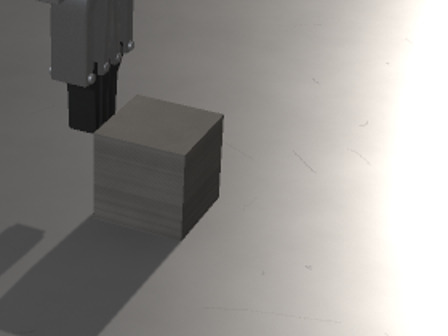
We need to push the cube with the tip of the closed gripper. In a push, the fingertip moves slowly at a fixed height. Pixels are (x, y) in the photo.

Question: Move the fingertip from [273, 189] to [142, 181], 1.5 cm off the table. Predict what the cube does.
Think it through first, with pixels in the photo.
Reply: In the photo, it goes mostly left.
The center of mass is at [158, 166]. Projected to the push's height, it's at [157, 180].
The push's line passes through the center of mass.
Pushing left, through the center of mass, slides it with almost no turn.
Answer: It slides along with almost no turn.
